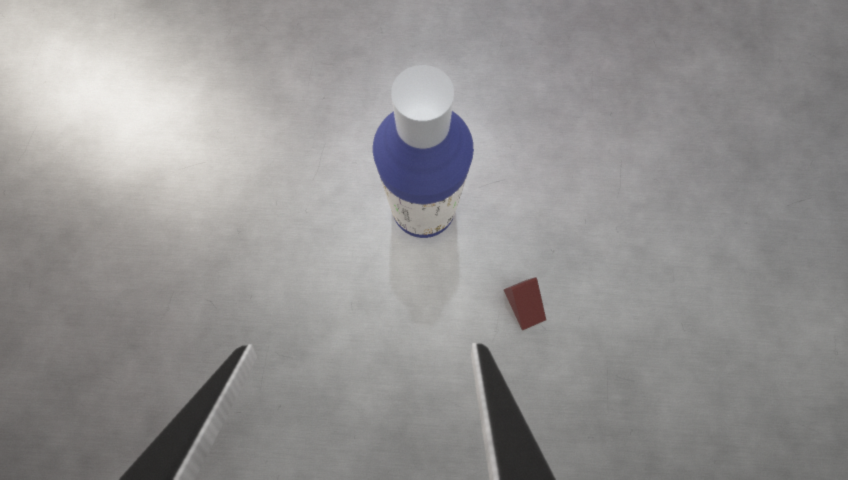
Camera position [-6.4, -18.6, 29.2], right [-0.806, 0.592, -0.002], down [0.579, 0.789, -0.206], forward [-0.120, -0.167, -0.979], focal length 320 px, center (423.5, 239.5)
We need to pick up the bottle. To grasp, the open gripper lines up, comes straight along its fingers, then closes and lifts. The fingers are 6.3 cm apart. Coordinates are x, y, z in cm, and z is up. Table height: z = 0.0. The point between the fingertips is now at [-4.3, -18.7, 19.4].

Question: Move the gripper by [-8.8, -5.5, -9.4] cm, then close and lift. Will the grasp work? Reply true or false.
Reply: false

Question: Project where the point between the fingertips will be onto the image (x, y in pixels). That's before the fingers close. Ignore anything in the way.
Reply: [456, 172]

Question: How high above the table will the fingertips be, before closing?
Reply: 10.0 cm

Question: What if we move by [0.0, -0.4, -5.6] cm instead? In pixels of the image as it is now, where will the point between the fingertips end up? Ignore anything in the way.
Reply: [381, 327]

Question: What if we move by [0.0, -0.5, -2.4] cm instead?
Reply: [367, 329]

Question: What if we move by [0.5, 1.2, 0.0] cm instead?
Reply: [373, 397]

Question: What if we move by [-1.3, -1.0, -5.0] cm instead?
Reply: [396, 299]

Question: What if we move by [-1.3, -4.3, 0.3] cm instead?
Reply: [317, 208]

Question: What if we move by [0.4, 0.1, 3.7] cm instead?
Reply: [307, 393]

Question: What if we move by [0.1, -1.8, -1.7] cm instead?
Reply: [341, 302]

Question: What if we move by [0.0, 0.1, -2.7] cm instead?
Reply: [377, 341]
